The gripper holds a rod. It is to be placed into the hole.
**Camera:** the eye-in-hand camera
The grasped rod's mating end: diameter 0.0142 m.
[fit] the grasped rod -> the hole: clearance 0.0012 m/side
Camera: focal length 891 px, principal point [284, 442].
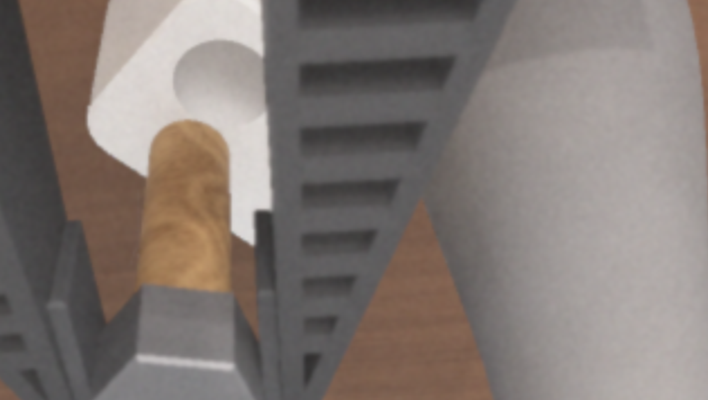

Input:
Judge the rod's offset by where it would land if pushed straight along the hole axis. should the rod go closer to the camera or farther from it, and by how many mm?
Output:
closer to the camera, 14 mm
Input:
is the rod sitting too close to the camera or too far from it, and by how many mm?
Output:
too far from the camera, 14 mm
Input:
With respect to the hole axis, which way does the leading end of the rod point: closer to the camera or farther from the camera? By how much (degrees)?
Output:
farther, 10.5 deg
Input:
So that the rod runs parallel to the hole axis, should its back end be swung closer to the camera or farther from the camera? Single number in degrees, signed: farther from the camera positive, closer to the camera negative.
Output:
10.5
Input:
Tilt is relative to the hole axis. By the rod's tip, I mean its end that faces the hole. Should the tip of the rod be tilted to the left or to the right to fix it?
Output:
The tip should be tilted to the right.
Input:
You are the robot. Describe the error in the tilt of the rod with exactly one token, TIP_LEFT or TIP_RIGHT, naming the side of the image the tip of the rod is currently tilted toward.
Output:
TIP_LEFT
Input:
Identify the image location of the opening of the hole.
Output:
[223, 85]
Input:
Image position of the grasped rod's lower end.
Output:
[189, 157]
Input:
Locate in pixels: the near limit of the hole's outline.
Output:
[228, 40]
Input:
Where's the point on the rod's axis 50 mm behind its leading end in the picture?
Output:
[181, 351]
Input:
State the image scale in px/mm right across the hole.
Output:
6.1
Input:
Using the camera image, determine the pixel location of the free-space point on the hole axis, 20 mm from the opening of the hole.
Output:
[218, 170]
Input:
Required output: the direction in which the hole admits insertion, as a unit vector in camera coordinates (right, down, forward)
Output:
[0.01, -0.86, 0.52]
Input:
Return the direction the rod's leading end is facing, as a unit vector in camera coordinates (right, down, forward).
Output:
[-0.05, -0.75, 0.66]
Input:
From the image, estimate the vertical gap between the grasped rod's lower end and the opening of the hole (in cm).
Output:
0.1 cm
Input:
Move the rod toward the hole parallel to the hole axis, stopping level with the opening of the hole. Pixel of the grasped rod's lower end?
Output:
[190, 151]
